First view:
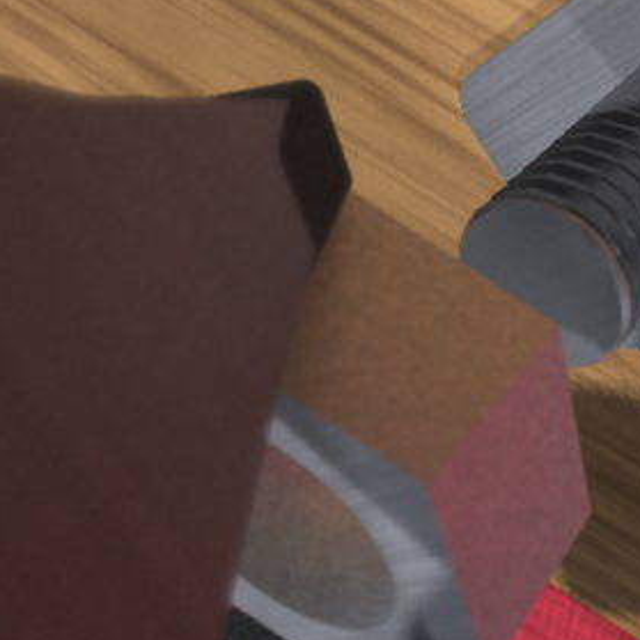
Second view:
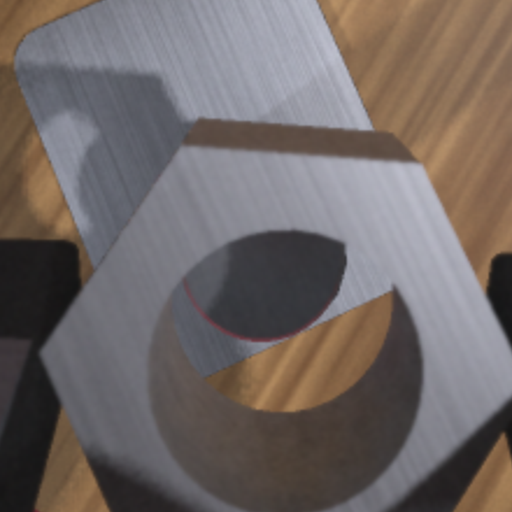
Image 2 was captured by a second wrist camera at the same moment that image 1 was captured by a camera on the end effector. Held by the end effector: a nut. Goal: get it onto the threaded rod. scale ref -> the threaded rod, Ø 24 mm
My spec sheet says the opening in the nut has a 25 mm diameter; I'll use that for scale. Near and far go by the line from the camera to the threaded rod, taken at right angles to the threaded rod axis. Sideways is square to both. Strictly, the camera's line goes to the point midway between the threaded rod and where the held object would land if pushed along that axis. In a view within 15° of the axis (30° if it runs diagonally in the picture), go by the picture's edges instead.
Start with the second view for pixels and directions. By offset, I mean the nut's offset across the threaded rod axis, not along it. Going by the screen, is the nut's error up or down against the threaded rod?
The error is up on the screen.
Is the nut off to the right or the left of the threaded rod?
It's off to the right.
